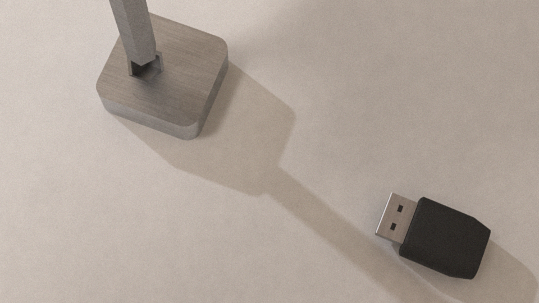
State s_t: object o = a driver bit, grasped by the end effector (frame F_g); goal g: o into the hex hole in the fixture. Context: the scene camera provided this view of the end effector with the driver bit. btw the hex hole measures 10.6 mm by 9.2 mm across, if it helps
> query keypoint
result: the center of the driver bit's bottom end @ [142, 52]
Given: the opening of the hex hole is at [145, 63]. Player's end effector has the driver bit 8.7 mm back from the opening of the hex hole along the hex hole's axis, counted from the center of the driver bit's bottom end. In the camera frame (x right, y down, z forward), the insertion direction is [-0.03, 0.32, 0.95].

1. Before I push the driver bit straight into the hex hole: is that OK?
No. Twist the driver bit 9.4 deg counterclockwise, as seen from its top. Then slide it straight in.
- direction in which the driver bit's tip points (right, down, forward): [-0.03, 0.32, 0.95]
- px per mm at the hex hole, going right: 3.2
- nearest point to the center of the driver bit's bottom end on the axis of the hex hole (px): [142, 51]
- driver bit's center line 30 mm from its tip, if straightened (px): [128, 3]
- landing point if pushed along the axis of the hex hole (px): [145, 64]
